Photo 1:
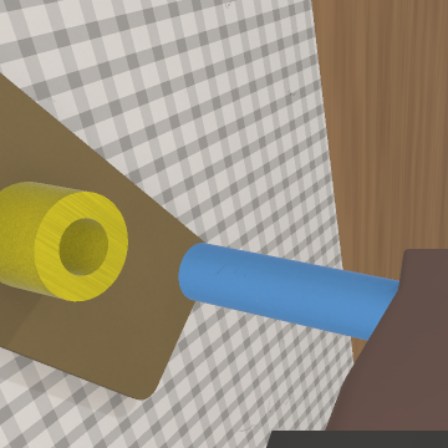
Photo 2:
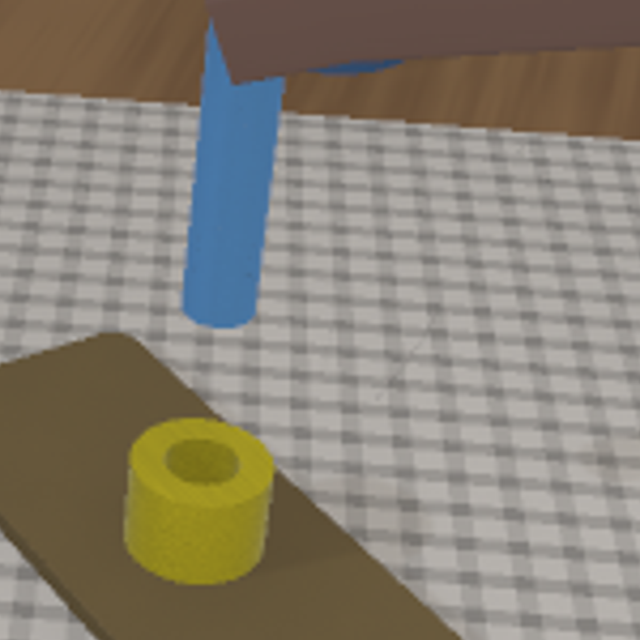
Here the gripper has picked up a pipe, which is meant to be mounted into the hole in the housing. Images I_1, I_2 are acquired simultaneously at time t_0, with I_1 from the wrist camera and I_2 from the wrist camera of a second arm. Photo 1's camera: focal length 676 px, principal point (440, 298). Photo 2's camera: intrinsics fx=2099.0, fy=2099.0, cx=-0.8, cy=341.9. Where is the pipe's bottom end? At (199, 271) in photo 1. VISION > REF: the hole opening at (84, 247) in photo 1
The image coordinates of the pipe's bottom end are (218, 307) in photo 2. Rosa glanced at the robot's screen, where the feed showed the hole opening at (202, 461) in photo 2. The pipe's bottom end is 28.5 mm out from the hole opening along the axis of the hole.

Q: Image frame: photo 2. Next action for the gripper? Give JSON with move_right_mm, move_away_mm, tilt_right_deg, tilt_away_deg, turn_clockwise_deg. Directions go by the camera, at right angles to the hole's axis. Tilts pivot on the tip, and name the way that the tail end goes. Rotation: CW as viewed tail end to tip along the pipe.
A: {"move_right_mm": 0.2, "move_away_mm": -0.1, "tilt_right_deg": 0, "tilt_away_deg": 0, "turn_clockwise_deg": 0}
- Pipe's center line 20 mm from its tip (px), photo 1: (290, 291)
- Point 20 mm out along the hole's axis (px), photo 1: (163, 263)
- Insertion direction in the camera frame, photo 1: [-0.93, -0.19, 0.33]
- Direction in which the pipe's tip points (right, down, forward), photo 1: [-0.93, -0.19, 0.33]
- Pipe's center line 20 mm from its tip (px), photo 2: (231, 190)
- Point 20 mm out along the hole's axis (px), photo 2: (214, 355)
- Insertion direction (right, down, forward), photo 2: [-0.03, 0.82, 0.57]
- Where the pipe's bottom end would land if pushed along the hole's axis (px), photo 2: (201, 461)
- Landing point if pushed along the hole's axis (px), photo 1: (85, 247)
